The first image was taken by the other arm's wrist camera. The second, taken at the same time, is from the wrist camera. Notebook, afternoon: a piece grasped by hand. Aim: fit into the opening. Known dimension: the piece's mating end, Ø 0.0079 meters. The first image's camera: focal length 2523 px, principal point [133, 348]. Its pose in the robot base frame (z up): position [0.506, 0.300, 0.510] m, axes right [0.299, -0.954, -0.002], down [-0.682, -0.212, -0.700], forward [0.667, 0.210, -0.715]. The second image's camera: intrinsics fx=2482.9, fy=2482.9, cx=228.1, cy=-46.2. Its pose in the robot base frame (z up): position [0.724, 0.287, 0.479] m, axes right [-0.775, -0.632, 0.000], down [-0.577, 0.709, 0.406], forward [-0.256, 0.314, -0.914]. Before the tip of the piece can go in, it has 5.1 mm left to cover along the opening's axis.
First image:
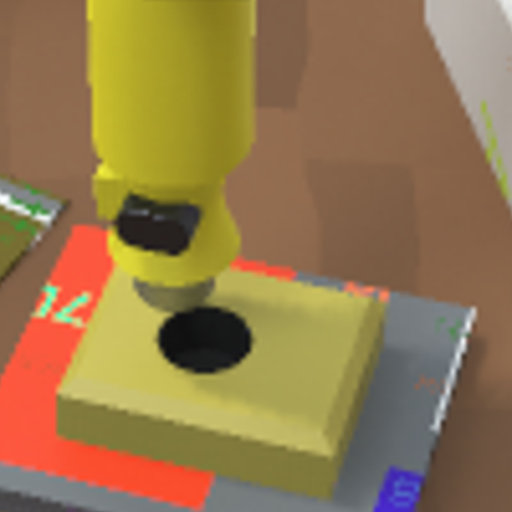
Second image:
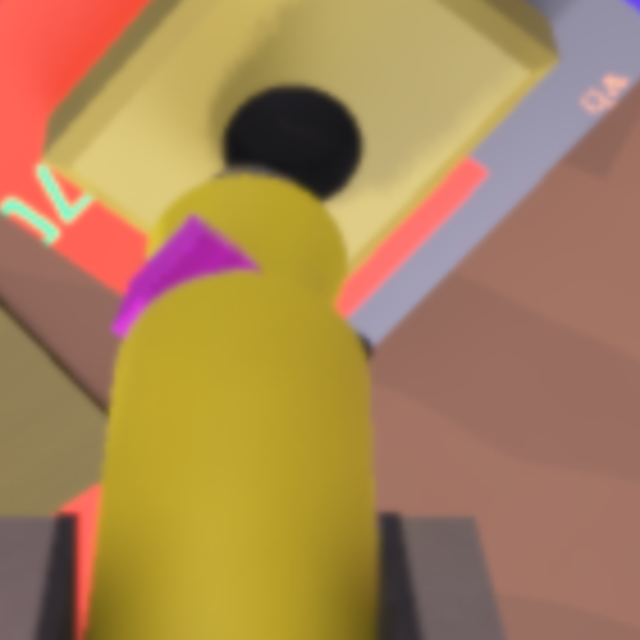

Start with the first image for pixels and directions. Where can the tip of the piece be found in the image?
[174, 287]
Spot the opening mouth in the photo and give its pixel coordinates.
[204, 339]
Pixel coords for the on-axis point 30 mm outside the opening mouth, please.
[211, 101]
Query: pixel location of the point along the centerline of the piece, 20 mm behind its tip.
[172, 125]
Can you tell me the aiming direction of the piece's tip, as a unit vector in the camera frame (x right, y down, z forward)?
[0.02, 0.72, 0.70]
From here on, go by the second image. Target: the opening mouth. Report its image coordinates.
[292, 147]
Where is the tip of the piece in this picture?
[248, 213]
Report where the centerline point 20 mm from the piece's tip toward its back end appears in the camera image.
[241, 392]
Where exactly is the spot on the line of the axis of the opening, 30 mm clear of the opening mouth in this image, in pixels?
[305, 409]
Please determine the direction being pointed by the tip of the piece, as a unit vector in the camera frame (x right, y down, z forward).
[0.03, -0.41, 0.91]
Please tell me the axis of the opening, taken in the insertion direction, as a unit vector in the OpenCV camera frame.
[0.00, -0.41, 0.91]
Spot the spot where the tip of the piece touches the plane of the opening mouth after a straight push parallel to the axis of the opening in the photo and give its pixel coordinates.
[248, 174]
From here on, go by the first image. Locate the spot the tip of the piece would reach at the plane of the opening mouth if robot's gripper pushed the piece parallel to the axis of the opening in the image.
[174, 325]
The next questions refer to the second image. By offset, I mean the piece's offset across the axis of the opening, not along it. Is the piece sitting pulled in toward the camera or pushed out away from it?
Pushed out away from the camera, 2 mm.
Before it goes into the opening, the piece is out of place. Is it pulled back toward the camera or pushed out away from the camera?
Pushed out
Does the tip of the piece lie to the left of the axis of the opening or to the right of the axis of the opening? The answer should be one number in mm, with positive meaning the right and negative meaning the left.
-3
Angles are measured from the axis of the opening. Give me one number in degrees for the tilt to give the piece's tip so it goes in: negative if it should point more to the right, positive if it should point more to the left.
+2°
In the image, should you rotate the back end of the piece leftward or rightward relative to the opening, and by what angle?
Rightward, 2°
